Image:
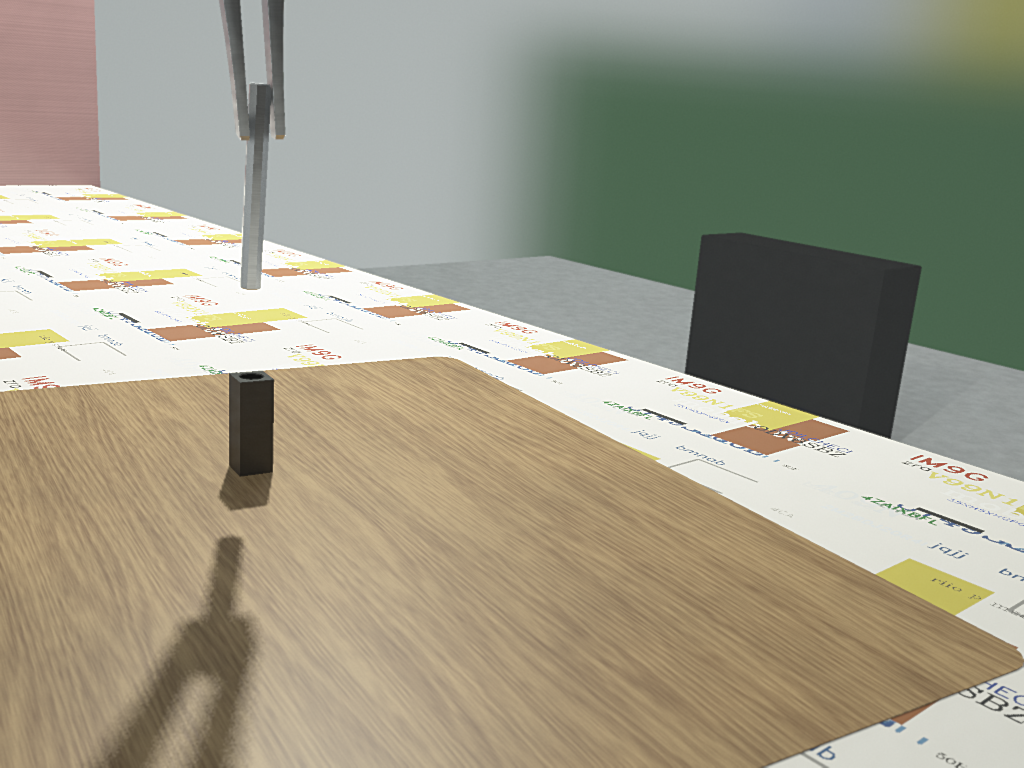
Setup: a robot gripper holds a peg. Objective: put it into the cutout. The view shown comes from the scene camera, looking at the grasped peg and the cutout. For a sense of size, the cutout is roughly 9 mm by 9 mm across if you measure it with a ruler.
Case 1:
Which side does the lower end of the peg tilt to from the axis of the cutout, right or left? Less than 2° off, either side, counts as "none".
Left
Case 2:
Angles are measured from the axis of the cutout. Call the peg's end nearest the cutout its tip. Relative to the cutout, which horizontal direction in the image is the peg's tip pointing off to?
Left
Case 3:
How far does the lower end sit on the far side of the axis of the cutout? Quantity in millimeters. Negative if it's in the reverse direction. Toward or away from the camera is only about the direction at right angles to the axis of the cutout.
-1.1
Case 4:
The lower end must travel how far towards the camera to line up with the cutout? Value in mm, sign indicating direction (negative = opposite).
-1.1
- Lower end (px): (250, 288)
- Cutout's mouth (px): (251, 376)
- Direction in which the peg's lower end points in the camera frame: [-0.12, 0.95, 0.27]
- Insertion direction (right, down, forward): [-0.07, 0.96, 0.27]
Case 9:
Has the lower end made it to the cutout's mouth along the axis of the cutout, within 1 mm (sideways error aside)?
No
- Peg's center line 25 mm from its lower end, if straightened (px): (250, 224)
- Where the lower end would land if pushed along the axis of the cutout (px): (249, 376)
